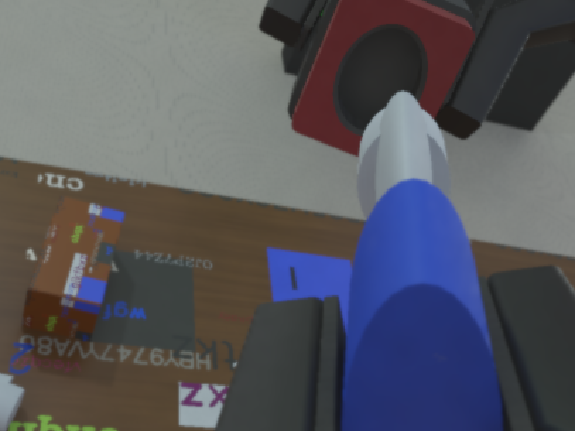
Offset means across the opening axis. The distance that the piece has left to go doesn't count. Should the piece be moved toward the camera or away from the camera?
toward the camera

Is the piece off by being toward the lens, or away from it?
Away from the lens, 5 mm.

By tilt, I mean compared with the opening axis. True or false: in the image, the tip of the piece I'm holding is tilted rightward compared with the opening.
True

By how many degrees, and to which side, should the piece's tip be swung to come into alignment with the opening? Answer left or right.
2 degrees, left

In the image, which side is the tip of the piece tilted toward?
Right

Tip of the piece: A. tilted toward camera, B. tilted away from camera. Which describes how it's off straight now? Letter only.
A

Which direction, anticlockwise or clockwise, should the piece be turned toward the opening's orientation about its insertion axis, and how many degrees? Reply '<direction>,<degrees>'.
clockwise,25

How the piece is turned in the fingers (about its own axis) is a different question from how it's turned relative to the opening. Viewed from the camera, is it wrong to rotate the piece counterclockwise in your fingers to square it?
No

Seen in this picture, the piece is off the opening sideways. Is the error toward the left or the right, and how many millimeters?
Toward the right, 2 mm
